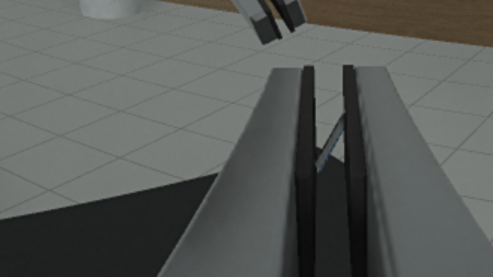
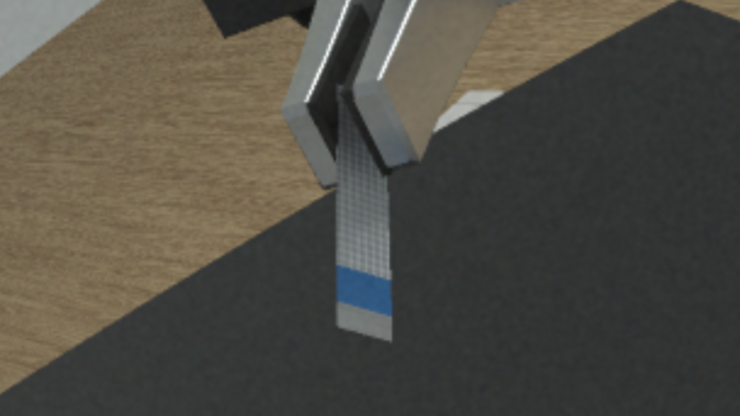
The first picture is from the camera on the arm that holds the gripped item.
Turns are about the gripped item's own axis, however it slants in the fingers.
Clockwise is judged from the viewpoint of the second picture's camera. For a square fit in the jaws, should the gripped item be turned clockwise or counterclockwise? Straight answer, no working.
Clockwise

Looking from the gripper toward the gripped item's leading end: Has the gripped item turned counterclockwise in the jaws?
No

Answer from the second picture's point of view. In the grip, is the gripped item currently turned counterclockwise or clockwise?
Counterclockwise
